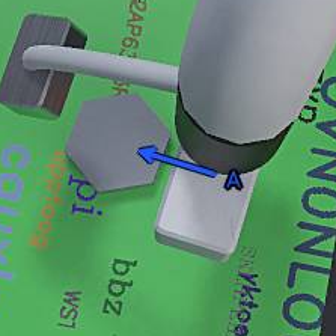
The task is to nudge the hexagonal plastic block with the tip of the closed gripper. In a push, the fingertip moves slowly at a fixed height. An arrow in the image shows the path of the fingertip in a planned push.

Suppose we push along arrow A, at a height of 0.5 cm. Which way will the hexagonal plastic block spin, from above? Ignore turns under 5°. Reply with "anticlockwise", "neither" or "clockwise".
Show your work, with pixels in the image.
The push goes from (213, 174) to (141, 151).
In the image, it goes mostly left.
The center of mass is at (117, 143).
The push's line passes through the center of mass.
Pushing left, through the center of mass, slides it with almost no turn.
Answer: neither
